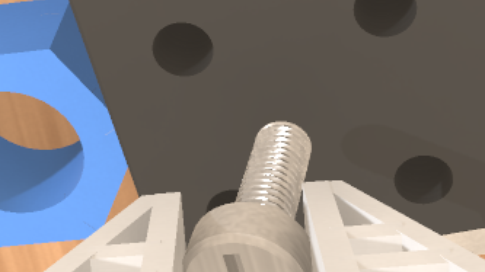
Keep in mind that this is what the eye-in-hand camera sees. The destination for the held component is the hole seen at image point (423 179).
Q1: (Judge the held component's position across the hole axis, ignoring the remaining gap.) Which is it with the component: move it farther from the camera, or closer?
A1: Move it farther from the camera, 12 mm.
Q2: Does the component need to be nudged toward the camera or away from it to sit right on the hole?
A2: Away from it
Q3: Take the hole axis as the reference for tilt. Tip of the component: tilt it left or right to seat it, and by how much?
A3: Left by 7.7°
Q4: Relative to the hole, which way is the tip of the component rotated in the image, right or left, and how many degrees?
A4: Right, 7.7 degrees
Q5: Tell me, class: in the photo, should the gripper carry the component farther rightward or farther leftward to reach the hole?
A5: It should carry it farther rightward.
